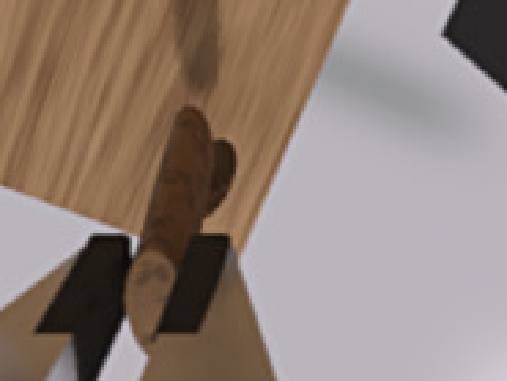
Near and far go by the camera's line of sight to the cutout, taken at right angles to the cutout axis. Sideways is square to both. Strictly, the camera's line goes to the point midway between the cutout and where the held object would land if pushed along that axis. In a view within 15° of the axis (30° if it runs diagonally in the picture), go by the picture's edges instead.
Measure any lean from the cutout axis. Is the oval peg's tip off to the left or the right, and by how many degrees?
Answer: The left, 5°
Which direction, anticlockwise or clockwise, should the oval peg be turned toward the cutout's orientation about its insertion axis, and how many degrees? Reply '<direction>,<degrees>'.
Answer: clockwise,23
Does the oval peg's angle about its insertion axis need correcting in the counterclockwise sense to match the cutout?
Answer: No.
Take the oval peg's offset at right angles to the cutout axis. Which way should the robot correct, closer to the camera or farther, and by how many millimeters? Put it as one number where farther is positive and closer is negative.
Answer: +8.8 mm
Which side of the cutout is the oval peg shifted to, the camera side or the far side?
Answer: The camera side, 8.8 mm.
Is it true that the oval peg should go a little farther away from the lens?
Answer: Yes
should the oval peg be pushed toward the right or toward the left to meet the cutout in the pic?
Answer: toward the right
